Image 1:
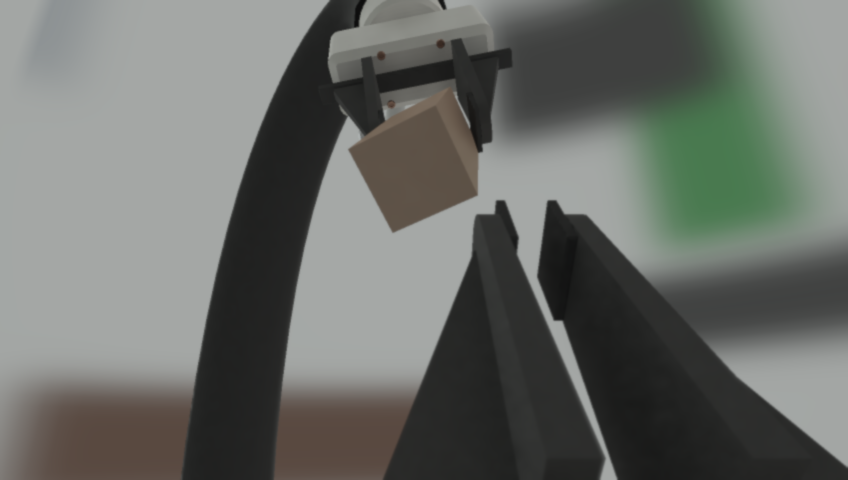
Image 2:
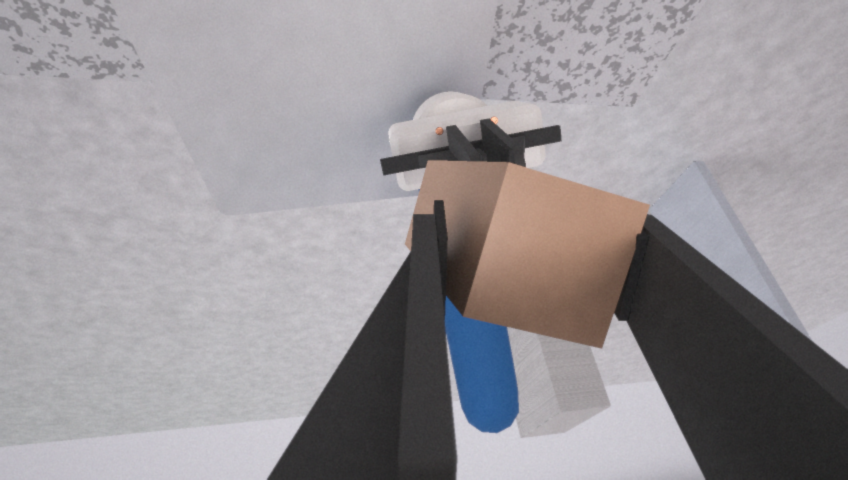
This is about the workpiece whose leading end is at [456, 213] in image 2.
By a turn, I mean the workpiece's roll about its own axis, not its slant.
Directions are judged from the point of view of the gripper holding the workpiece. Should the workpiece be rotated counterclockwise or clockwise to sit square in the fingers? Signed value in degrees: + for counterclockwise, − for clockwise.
15.8
